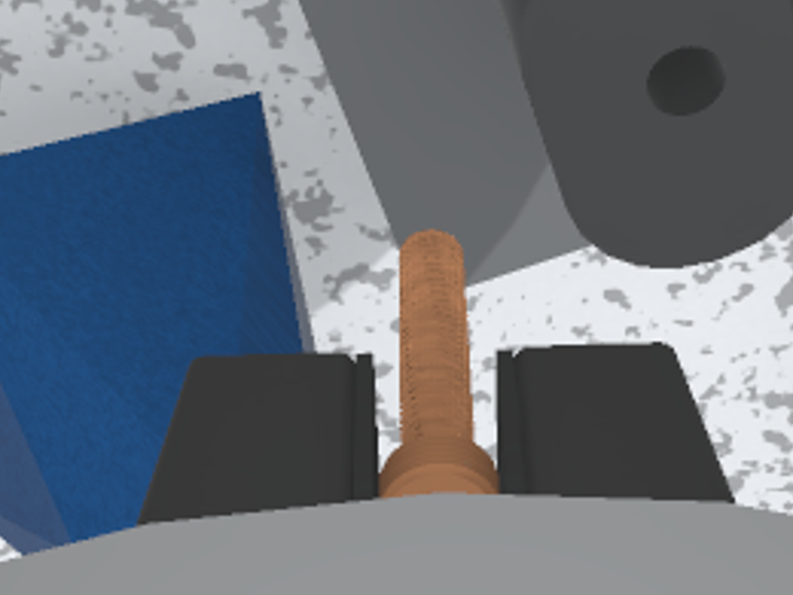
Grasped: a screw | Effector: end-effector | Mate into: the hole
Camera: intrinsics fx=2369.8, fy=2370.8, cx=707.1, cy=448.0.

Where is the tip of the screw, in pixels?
(431, 256)
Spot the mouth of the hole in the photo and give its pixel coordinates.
(686, 81)
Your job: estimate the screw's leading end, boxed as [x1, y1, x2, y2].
[398, 228, 463, 283]
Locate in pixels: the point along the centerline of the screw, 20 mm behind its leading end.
(437, 447)
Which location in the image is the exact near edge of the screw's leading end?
(421, 229)
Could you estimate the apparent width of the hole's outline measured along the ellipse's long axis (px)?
82 px
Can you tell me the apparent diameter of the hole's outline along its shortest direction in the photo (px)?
66 px
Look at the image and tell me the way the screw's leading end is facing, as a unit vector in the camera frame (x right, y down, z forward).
[-0.11, -0.58, 0.81]
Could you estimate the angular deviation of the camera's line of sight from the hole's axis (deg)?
37 degrees
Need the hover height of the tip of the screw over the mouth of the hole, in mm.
1.4 mm
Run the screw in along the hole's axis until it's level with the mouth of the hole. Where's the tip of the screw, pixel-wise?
(427, 242)
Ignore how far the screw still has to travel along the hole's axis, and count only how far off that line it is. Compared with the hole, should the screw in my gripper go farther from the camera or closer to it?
It should go closer to the camera.
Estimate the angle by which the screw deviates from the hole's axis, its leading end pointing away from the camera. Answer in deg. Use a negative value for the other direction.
9
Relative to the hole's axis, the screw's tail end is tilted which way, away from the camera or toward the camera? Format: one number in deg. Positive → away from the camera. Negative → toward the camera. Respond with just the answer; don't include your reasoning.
-9
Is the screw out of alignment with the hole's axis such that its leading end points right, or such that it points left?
Right
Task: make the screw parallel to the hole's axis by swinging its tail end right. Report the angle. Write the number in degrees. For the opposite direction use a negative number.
6
